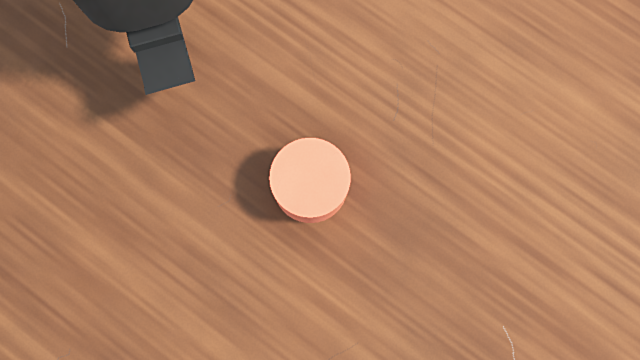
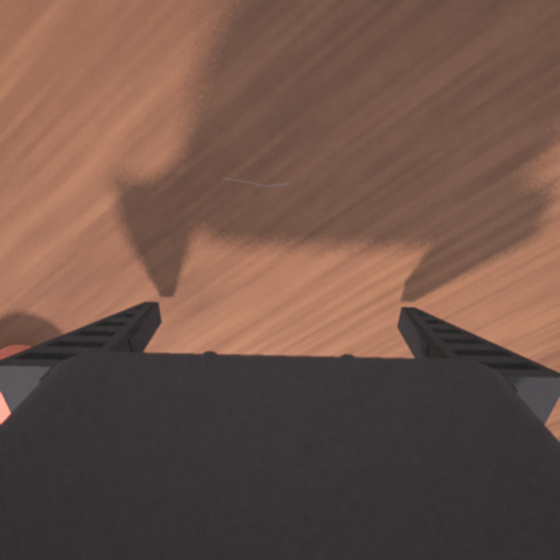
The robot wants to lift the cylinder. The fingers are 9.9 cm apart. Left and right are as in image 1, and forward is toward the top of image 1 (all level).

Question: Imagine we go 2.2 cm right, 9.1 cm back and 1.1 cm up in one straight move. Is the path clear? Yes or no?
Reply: Yes
